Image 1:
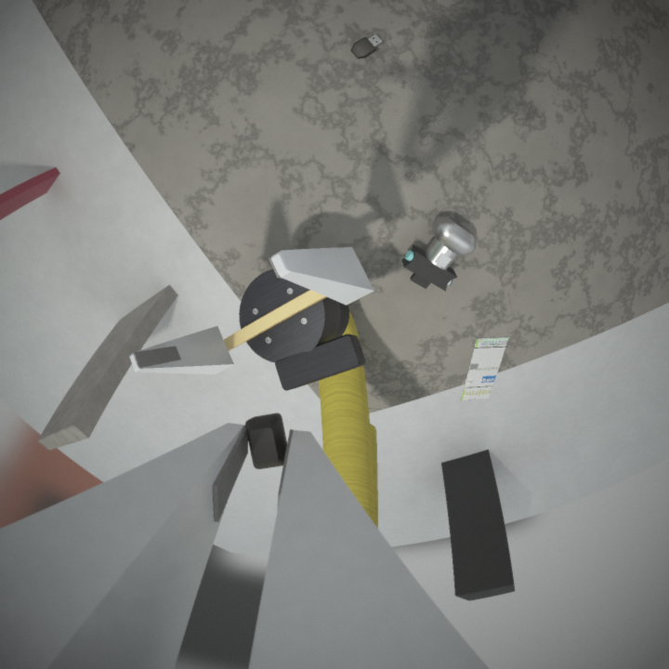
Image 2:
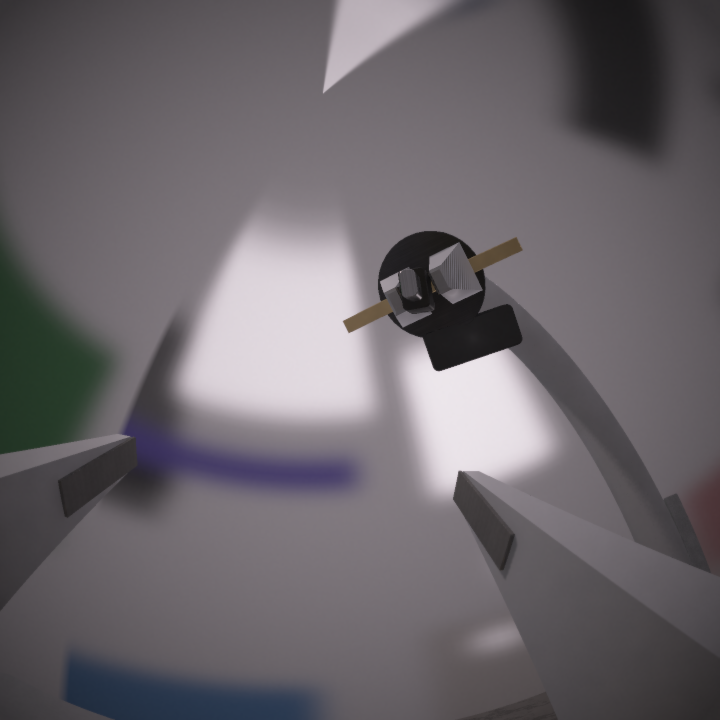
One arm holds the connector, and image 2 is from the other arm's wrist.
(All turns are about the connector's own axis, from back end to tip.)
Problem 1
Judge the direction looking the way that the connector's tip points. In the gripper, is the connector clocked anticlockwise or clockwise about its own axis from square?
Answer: Anticlockwise
